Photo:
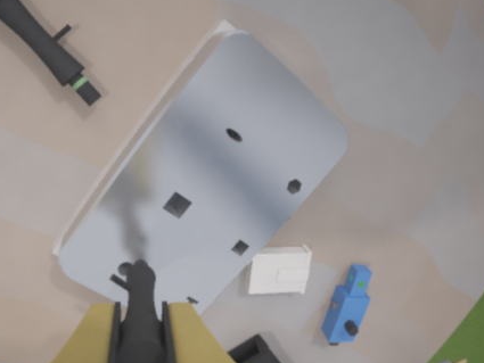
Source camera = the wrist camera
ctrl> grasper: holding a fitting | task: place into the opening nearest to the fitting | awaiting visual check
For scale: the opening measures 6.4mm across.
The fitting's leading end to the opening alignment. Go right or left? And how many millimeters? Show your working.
Leading end at (140, 266), opening at (126, 269)
Gap along the axis ≈ 0.8 mm
Pushed straight in, it lands at (140, 265)
Its miss has a component of 14.8 px right
Scale that way ≈ 2.51 px/mm
Offset = 14.8 / 2.51 = 5.9 mm
Answer: 5.9 mm left

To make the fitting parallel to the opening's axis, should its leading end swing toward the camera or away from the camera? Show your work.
If it were straight, the fitting would be seen about 33° from end-on
It's seen about 20° from end-on
Its tail end leans 33 - 20 = 13° toward the camera, so its leading end points away from the camera
Answer: Toward

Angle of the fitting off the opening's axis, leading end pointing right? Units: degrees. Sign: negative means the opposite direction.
+4

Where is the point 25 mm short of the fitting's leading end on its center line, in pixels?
(141, 291)

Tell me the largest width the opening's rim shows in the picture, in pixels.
16

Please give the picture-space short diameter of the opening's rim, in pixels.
13

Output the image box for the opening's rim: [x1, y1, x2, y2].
[118, 262, 134, 276]

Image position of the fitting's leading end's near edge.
(139, 259)
